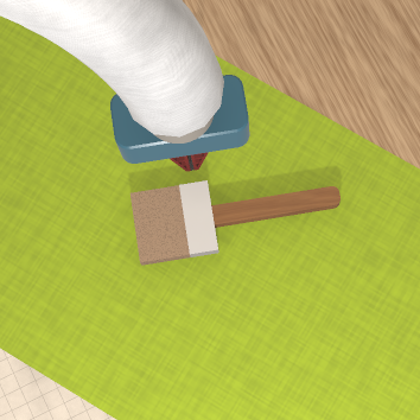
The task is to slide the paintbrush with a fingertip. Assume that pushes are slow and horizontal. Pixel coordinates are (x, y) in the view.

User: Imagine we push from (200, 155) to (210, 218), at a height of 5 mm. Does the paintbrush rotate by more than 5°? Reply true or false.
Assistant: false

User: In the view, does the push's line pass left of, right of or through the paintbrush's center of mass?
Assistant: Through it

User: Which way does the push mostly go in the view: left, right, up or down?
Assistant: down
